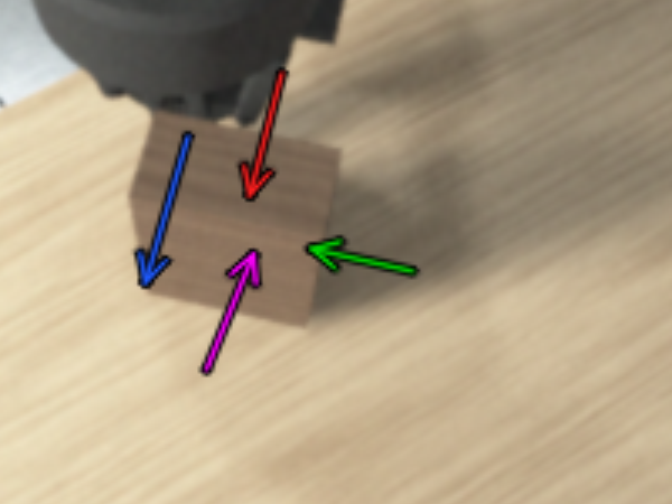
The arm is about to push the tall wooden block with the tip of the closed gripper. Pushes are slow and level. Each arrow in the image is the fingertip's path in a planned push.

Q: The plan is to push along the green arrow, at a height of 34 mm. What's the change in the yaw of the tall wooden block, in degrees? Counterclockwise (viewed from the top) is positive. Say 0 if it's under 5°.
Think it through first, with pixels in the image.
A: The push goes from (413, 271) to (311, 249).
In the image, it goes mostly left.
The center of mass is at (236, 227). Projected to the push's height, it's at (236, 233).
The push's line passes through the center of mass.
Pushing left, through the center of mass, slides it with almost no turn.
Answer: 0
